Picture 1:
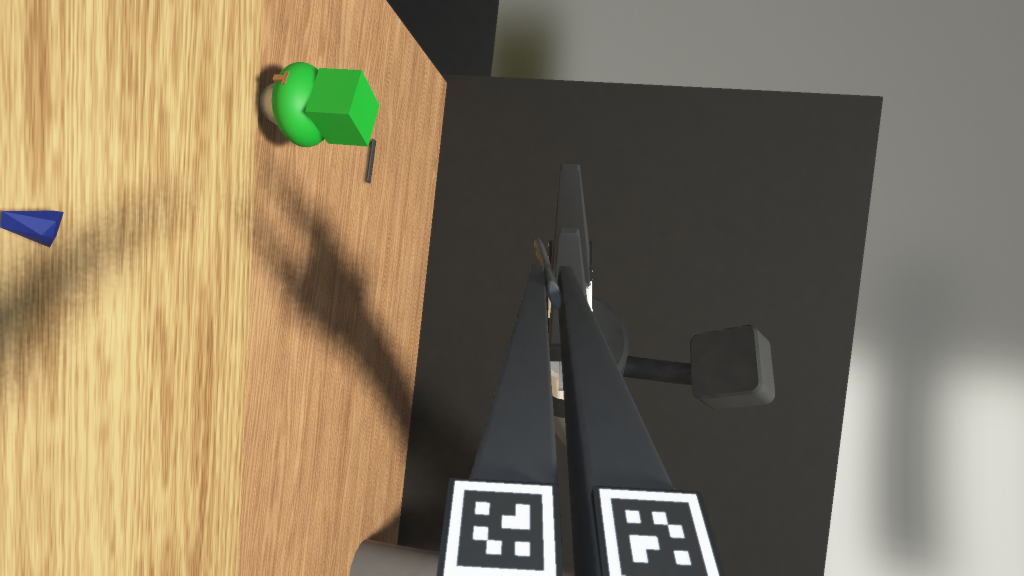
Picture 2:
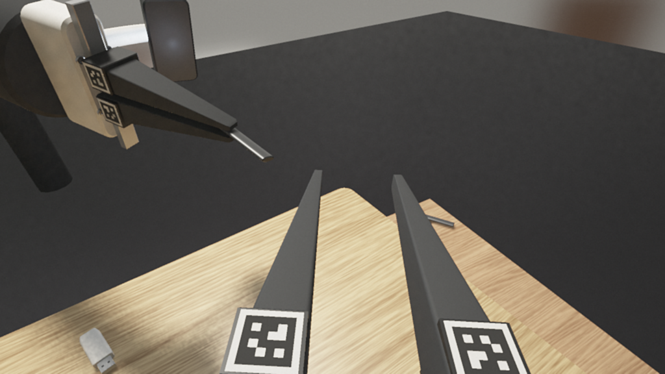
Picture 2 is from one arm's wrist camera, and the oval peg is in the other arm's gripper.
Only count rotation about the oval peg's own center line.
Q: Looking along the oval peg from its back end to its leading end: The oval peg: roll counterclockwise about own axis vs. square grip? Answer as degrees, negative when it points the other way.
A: 20
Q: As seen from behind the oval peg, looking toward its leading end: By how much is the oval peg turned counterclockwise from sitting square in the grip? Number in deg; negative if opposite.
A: 20
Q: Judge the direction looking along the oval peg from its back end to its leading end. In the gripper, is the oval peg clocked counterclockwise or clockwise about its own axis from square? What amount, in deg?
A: Counterclockwise, 20°
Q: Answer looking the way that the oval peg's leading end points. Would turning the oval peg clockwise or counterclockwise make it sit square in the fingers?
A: Clockwise
